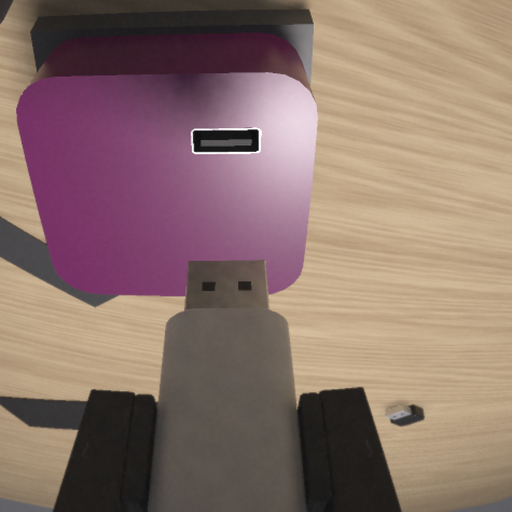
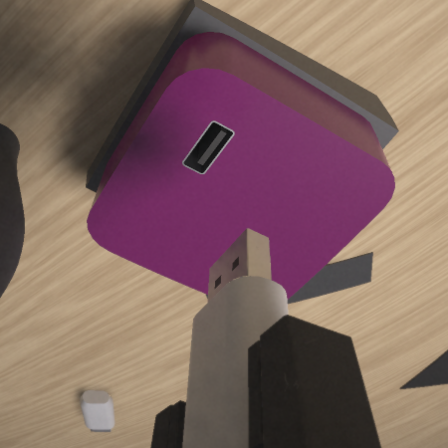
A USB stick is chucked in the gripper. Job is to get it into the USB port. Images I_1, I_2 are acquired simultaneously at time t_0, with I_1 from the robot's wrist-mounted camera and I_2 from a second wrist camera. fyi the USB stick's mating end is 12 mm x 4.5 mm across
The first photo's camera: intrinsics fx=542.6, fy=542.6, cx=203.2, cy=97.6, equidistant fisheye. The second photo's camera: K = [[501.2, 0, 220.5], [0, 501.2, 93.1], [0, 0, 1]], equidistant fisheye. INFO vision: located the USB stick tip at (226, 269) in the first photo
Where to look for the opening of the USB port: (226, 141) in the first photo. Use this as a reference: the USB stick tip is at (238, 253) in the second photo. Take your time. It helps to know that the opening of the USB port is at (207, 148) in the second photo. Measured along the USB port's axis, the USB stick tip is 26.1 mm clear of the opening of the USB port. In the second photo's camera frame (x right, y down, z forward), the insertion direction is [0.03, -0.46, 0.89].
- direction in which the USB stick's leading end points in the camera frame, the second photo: [0.03, -0.46, 0.89]
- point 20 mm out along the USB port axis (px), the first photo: (227, 208)
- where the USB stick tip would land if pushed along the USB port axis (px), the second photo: (238, 165)
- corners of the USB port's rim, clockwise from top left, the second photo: (213, 121), (234, 132), (202, 173), (182, 163)
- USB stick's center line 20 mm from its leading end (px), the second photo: (238, 350)
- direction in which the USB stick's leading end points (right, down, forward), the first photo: [0.03, -0.46, 0.89]

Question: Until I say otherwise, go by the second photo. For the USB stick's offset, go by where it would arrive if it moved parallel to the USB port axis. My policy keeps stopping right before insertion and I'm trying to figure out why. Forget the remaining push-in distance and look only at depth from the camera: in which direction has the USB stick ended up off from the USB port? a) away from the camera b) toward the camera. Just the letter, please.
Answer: a

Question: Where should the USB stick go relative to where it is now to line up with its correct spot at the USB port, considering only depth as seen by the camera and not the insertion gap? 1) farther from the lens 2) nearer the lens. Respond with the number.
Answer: 2

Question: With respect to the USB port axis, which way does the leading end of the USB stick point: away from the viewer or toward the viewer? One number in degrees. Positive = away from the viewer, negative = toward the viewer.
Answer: 0

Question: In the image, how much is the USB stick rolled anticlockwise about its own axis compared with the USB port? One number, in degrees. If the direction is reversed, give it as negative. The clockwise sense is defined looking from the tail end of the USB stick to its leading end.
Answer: 0
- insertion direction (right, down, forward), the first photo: [0.03, -0.46, 0.89]
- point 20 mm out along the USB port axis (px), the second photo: (202, 211)

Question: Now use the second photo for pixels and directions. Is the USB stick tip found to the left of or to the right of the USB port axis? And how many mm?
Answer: 6.5 mm right
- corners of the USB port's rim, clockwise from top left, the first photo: (192, 130), (259, 129), (258, 151), (193, 152)
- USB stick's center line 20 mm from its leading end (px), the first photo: (227, 375)
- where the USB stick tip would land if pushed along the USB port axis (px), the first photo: (225, 174)
